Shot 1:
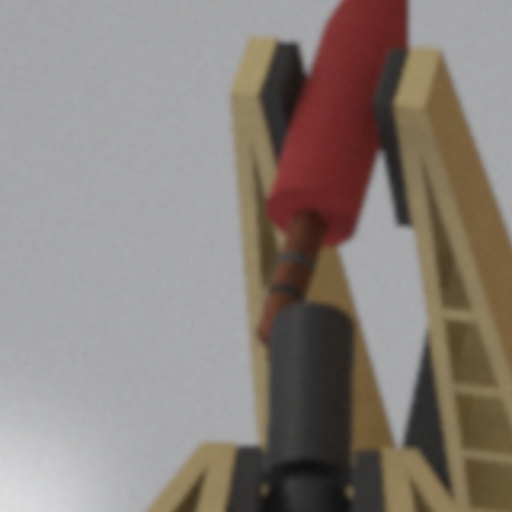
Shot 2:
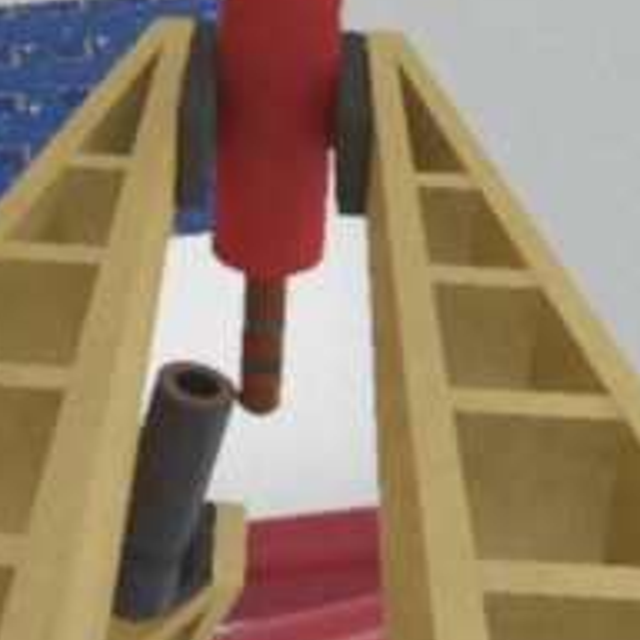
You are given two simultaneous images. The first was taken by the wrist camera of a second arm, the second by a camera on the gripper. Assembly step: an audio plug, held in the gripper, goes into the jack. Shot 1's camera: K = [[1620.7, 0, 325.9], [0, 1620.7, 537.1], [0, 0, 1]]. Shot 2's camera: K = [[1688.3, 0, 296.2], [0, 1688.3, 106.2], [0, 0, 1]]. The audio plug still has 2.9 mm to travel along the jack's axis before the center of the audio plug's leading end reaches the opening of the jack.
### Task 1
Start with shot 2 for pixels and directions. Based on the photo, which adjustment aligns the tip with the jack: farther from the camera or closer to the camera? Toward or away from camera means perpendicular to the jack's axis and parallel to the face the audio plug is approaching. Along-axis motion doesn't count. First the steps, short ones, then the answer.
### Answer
Shot 2: tip at [258, 408], jack at [196, 384]
Shot 1: tip at [272, 343], jack at [313, 326]
Let g be the gap along the axis, d the offset away from shot 2's camera, and s the offset to the right in shot 2
s ≈ 5.4 mm
In shot 2 it looks -0.4 mm out along the axis: 0.85 g + 0.53 d - 0.01 s = -0.4
In shot 1 it looks -3.5 mm across the axis (right is positive): -0.3 d - 0.95 s = -3.5
Solving: g = 3.0 mm, d = -5.4 mm
Answer: Farther
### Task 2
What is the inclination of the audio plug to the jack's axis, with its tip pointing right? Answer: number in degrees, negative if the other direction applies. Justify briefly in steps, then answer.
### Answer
Tip at [258, 408]
30 mm back along its center line: [278, 54]
If it were straight, that would be at [368, 69]
The difference has a component of 90.4 px left
At about 13.82 px/mm, that's 90.4 / 13.82 = 6.5 mm
Its back end leans asin(6.5 / 30) = 13° that way, so its tip points right
Answer: 13
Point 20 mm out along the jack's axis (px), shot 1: [320, 144]
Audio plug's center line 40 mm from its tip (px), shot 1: [375, 9]
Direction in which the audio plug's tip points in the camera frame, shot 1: [-0.24, 0.87, -0.42]
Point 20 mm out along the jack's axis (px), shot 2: [261, 173]
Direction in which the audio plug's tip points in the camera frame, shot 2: [-0.06, 0.92, 0.38]
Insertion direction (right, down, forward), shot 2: [-0.27, 0.89, 0.38]
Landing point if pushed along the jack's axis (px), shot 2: [249, 438]
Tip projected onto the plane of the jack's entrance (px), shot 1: [271, 370]
